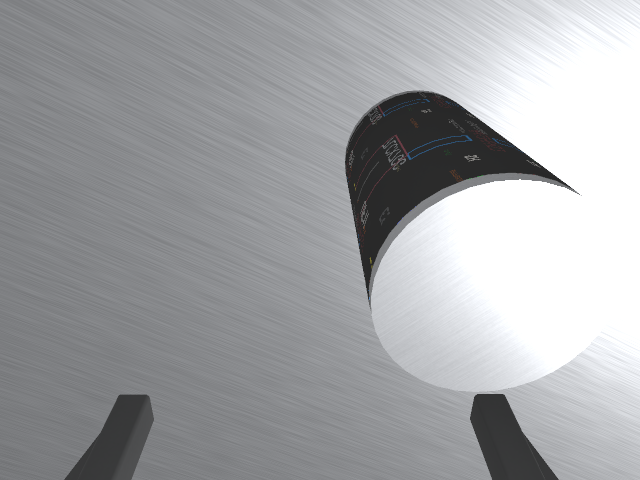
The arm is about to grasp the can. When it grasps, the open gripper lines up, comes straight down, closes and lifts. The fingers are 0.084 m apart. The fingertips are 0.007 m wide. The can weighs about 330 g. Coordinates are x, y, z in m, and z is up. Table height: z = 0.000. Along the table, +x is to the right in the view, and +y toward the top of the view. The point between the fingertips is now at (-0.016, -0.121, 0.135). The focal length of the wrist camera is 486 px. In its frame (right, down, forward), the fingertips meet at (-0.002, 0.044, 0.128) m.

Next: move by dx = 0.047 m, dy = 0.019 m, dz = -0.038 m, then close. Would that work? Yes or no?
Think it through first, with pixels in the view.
Open fingertips: (327, 269) and (592, 270)
Their height above the table: 0.097 m
Way in: clear.
The fingers overlap it by 0.025 m from their tips.
Width at the pads: 0.065 m
Once gripped, the pads press on it about 5° from head-on.
Weight: about 330 g
Center of mass: (441, 208), 0.006 m horizontally from the middle of where it's gripped
The pads can hold that.
Answer: Yes
